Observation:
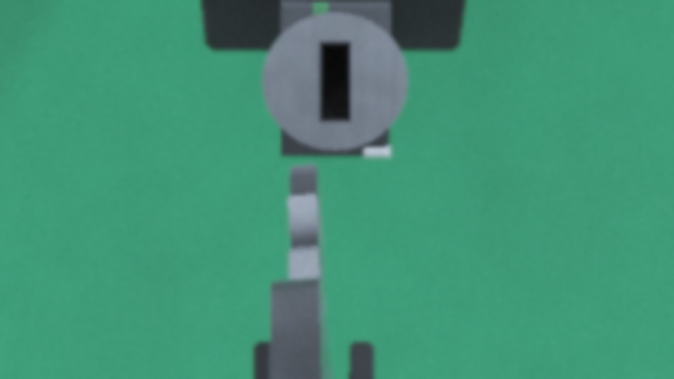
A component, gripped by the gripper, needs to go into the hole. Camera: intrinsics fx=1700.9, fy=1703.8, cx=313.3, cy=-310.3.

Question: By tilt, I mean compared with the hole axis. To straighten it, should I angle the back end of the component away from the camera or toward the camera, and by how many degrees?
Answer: Toward the camera, 8.3 degrees

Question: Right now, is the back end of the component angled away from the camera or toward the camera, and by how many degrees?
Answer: Away from the camera, 8.3 degrees

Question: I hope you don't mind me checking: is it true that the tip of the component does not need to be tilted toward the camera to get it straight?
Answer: Yes

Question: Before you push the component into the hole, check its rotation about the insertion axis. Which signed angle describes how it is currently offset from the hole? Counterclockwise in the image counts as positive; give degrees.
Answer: +5.6°

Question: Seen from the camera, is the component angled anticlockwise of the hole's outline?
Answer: Yes

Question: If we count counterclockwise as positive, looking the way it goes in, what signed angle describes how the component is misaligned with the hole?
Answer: 5.6°

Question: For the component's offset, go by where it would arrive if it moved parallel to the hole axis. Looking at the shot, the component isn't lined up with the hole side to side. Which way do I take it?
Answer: Right

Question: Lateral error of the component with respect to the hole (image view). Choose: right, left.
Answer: Left

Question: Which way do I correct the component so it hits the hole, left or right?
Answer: right

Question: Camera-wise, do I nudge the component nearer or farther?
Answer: nearer

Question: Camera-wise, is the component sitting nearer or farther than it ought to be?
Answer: farther
